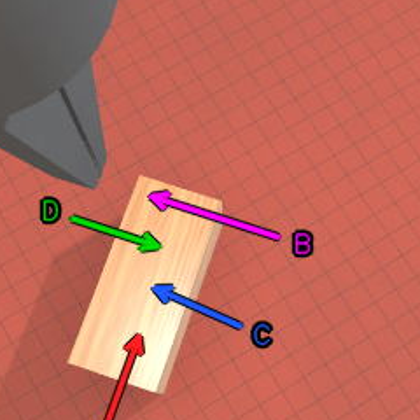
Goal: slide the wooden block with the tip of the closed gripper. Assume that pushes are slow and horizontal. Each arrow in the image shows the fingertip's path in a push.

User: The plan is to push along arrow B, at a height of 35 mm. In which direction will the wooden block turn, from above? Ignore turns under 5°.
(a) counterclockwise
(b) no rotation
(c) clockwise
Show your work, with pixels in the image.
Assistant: The push goes from (277, 236) to (152, 196).
In the image, it goes mostly left.
The center of mass is at (151, 287). Projected to the push's height, it's at (148, 281).
The push's line passes above the center of mass.
Pushing left, above the center of mass, turns it counterclockwise.
Answer: a
